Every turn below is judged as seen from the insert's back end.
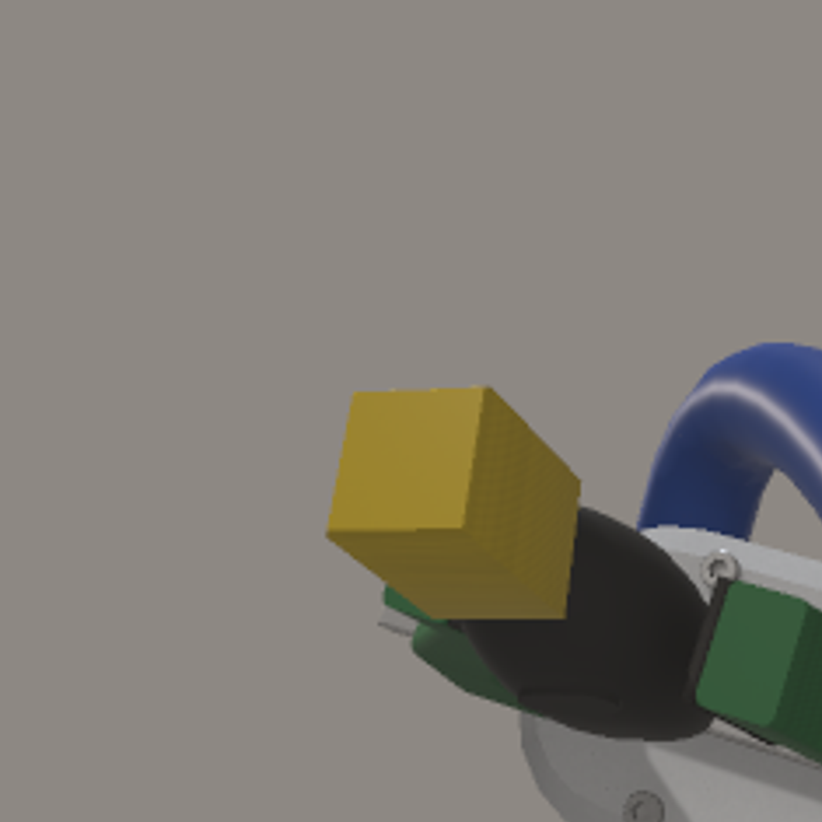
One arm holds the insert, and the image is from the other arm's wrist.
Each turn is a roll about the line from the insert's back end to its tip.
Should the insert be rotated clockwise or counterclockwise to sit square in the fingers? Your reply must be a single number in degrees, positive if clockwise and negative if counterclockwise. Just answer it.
-16
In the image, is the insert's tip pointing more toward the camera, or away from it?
toward
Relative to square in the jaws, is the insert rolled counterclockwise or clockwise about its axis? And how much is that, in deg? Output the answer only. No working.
clockwise, 16 degrees
